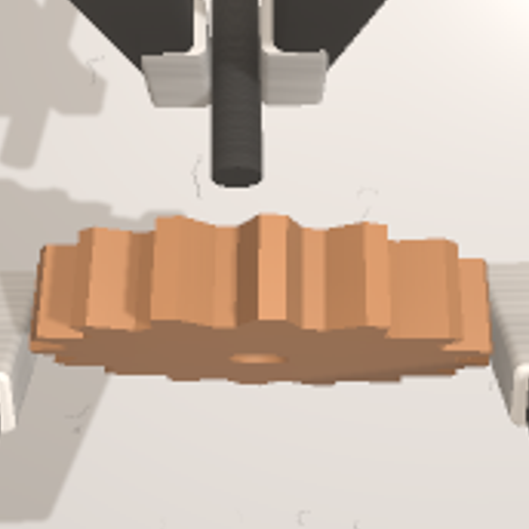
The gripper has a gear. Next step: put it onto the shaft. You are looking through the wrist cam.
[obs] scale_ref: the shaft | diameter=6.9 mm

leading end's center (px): [260, 273]
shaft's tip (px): [236, 177]
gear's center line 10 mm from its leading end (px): [258, 358]
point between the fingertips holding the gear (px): [259, 292]
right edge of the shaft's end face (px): [263, 177]
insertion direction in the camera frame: [-0.01, -0.86, 0.51]
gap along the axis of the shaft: 13.7 mm
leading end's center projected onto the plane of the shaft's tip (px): [258, 170]
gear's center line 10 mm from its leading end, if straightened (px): [262, 356]
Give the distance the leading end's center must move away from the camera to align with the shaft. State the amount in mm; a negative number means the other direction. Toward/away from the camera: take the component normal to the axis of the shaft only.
2.2
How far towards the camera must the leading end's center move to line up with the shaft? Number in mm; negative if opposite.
-2.2
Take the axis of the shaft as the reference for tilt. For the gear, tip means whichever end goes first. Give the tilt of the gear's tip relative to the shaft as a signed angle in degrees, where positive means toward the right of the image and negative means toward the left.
+2°
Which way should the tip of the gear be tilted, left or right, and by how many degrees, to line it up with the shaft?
Left, 2 degrees
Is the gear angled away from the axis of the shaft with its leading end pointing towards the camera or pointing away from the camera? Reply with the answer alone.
towards
